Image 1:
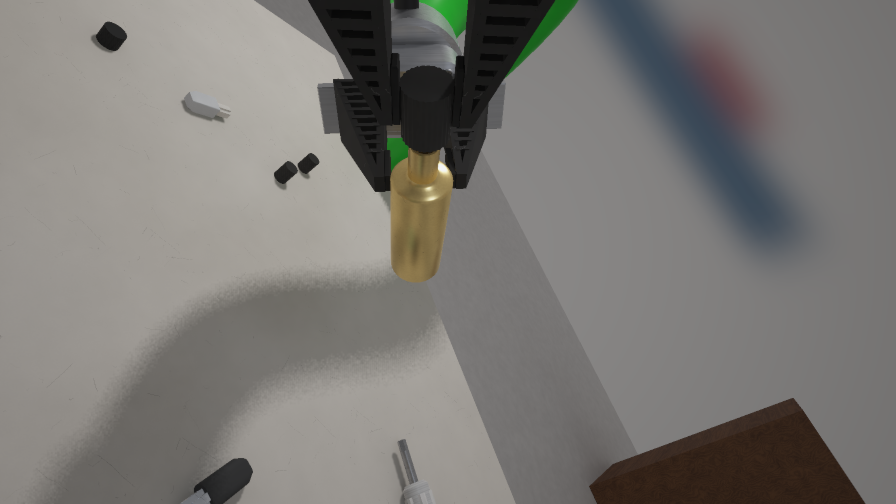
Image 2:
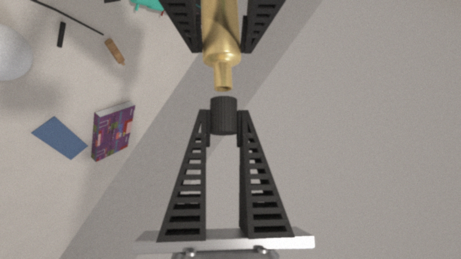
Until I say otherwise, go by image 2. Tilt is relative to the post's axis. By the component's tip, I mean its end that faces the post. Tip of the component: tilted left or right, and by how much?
Right by 2°
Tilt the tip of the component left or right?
Left
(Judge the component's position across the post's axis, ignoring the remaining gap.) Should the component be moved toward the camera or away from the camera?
toward the camera
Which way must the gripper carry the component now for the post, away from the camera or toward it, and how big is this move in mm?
Toward the camera, 2 mm.
